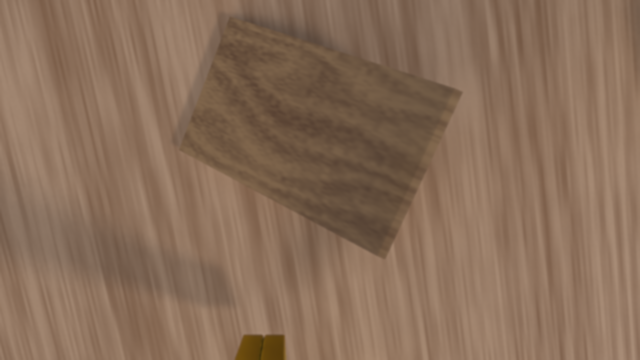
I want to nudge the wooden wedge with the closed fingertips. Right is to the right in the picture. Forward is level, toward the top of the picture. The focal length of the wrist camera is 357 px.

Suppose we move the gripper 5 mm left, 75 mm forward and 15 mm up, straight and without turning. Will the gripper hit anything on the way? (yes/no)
no

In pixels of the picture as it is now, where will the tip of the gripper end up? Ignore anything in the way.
[222, 60]

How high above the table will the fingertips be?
31 mm
